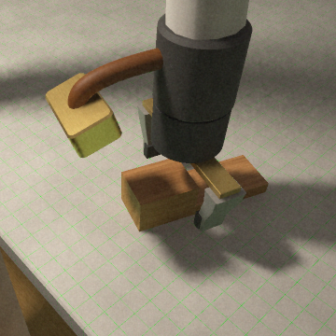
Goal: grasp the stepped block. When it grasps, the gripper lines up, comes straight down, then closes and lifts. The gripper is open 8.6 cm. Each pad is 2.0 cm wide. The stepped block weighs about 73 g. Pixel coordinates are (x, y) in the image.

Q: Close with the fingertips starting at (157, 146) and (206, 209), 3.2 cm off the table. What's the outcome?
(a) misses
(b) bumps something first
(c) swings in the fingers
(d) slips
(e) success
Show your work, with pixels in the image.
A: Way in: clear.
The fingers overlap it by 0.3 cm from their tips.
Width at the pads: 4.2 cm
Once gripped, the pads press on it head-on.
Weight: about 73 g
Center of mass: (178, 190), 0.1 cm horizontally from the middle of where it's gripped
The pads can hold that.
Answer: e
